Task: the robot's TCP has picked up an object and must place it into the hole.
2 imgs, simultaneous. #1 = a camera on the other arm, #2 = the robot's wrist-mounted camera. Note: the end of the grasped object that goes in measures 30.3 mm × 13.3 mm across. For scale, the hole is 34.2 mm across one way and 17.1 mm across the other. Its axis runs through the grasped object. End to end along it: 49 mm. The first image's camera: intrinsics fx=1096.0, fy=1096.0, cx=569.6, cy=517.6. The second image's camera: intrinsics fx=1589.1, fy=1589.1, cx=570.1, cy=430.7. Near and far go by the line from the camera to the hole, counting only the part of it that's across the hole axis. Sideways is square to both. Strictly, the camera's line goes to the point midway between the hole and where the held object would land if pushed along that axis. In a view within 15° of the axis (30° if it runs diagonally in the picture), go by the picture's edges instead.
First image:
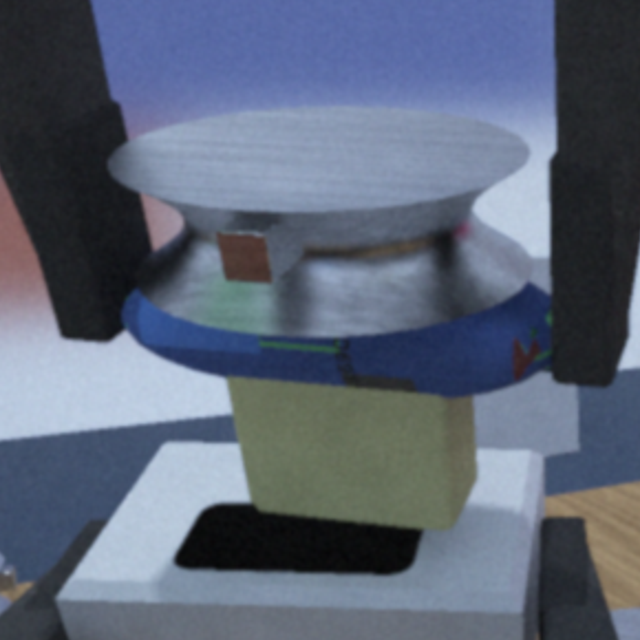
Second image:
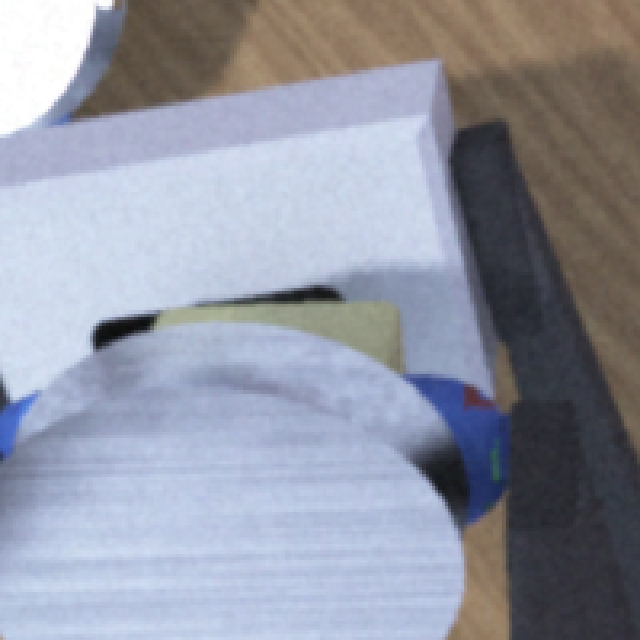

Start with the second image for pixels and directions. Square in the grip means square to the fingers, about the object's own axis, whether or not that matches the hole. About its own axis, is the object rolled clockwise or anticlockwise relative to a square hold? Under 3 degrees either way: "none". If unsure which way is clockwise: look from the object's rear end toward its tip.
none
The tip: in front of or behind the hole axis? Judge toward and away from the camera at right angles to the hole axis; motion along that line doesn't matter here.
In front
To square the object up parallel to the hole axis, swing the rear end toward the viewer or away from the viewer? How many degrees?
0 degrees
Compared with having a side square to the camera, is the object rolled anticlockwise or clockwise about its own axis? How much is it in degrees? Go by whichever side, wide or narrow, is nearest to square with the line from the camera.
Anticlockwise, 22 degrees
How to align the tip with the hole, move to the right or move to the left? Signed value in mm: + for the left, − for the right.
6.3
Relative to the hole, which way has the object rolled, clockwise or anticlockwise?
Clockwise
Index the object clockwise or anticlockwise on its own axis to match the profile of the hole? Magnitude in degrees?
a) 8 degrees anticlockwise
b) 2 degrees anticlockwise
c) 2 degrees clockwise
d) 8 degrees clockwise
a
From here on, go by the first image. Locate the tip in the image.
x=366, y=496
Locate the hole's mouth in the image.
x=303, y=536
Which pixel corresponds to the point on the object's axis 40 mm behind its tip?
x=331, y=223
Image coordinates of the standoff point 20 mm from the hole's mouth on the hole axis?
x=282, y=415
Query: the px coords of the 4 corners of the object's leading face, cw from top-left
x=289, y=463, x=475, y=482, x=451, y=531, x=253, y=510
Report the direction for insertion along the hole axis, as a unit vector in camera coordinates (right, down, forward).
[0.00, 0.82, 0.57]
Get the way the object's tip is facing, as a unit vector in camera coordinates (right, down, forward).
[0.00, 0.82, 0.57]
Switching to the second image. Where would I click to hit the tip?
x=286, y=348
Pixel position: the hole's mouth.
x=229, y=360
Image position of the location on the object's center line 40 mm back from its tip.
x=232, y=523
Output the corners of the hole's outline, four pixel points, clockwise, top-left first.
x=83, y=323, x=340, y=280, x=371, y=396, x=124, y=435
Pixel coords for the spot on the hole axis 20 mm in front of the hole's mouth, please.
x=200, y=437
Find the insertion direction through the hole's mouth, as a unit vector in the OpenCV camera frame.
[-0.01, -0.51, 0.86]
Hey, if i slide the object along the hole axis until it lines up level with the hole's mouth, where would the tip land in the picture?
x=292, y=329
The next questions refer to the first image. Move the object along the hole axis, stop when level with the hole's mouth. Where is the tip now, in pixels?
x=370, y=527
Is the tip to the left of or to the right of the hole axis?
Right
